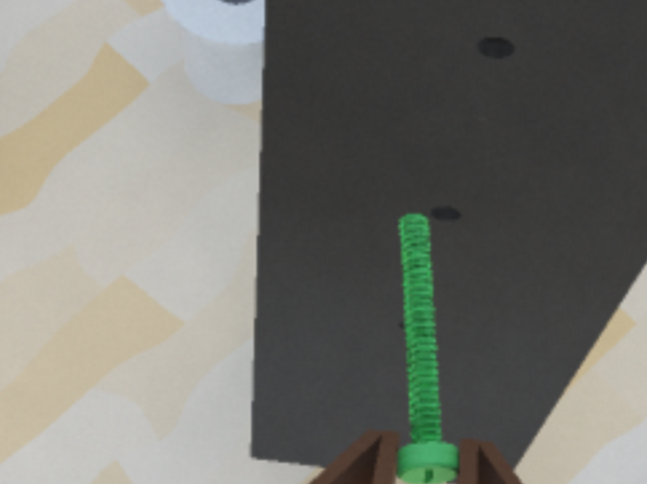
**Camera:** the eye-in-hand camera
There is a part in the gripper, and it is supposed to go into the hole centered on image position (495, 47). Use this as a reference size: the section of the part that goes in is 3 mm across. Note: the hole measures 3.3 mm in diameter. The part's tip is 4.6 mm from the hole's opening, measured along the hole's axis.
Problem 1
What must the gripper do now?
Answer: Tilt the part's back end 9° left and 3° away from the camera, pivoting on its tip. Shift the part 5.8 mm right and 25.5 mm towards the camera. Then guide it straight in.
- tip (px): (413, 219)
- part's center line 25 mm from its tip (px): (427, 455)
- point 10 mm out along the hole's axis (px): (486, 147)
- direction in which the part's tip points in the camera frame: [-0.08, -0.87, 0.49]
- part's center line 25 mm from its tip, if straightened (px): (385, 458)
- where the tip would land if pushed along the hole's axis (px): (418, 180)
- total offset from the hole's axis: 26.2 mm
